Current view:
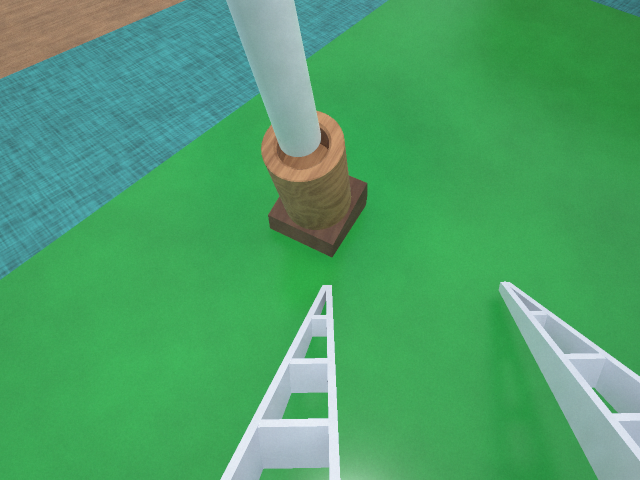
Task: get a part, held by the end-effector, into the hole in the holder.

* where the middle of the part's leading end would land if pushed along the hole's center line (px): (302, 147)

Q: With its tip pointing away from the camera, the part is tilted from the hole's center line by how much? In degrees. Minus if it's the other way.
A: 0
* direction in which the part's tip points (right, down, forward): [0.11, 0.35, 0.93]
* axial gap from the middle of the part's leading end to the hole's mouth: 5.3 mm
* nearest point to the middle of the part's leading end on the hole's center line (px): (299, 135)
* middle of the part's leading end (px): (299, 138)
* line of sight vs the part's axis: 35°
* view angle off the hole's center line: 35°
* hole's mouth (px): (302, 144)
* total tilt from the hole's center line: 0°
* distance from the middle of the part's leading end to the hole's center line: 1.2 mm
